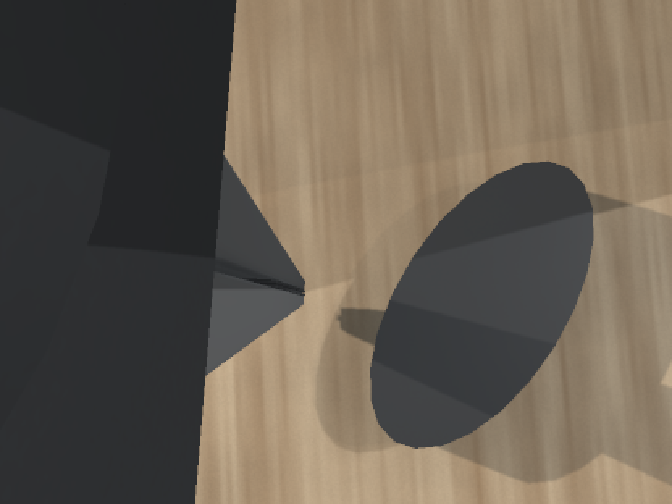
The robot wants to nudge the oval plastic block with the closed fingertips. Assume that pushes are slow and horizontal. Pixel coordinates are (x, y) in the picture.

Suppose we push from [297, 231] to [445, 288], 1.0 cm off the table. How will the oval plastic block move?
It slides along with almost no turn.
